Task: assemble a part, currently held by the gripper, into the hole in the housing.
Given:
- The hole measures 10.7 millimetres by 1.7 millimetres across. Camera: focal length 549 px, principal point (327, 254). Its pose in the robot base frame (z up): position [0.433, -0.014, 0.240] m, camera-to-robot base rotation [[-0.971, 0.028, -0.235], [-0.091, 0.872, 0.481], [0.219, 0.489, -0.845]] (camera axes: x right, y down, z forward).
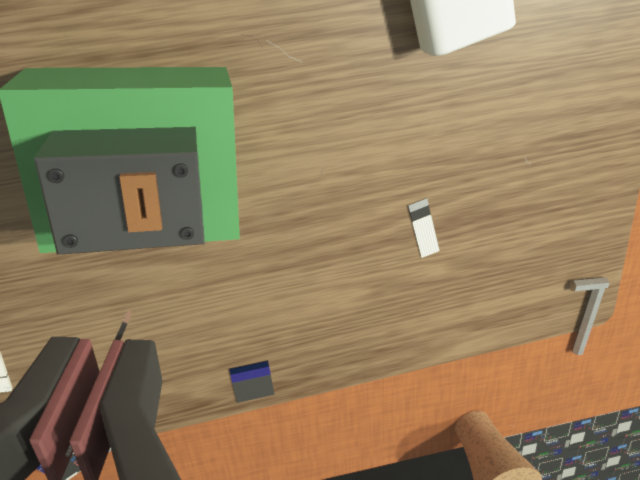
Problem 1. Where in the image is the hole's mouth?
(141, 204)
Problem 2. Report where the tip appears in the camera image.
(124, 324)
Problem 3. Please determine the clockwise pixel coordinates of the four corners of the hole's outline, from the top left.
(136, 189), (142, 188), (146, 218), (141, 219)
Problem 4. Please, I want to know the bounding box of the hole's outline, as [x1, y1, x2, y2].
[136, 188, 146, 219]
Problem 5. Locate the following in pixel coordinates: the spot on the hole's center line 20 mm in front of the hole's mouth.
(136, 232)
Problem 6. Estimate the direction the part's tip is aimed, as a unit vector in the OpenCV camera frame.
[0.00, -0.60, 0.80]
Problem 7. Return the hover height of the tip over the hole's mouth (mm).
54.5 mm
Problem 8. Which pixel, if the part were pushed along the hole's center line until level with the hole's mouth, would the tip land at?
(139, 225)
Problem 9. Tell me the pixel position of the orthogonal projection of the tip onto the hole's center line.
(126, 297)
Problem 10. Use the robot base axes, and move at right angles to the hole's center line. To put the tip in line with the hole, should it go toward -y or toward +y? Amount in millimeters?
-y, 7.8 mm
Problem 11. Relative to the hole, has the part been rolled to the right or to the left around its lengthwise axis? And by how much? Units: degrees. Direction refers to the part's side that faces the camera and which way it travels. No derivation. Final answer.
right, 26°
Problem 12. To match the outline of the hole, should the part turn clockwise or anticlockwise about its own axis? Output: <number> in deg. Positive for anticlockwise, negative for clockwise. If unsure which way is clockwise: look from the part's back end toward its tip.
+26
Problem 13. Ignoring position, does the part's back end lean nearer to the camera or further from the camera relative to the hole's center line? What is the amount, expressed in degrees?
further, 11°
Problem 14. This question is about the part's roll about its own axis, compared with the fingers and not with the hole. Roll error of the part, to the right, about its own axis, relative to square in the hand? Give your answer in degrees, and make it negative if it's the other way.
+26
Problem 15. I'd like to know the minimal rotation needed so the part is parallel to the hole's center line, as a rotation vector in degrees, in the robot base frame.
[8, -12, 0]
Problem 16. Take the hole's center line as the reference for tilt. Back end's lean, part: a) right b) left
b
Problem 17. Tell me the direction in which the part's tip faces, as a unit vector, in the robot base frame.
[-0.21, -0.14, -0.97]
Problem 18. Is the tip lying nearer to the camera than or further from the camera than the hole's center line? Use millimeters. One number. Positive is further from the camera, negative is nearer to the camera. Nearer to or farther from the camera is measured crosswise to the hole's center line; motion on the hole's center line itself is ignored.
+7.9
